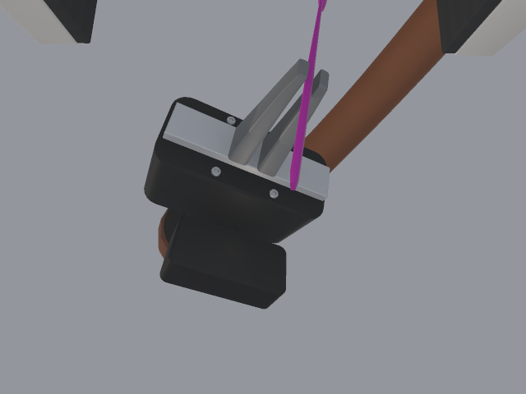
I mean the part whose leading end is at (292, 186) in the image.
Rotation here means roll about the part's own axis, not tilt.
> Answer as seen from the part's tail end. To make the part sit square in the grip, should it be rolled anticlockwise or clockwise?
anticlockwise

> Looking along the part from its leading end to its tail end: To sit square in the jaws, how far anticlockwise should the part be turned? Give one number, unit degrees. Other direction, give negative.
-29

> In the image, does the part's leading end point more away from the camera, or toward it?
toward

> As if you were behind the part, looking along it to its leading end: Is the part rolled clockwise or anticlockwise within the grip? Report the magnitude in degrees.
clockwise, 29 degrees
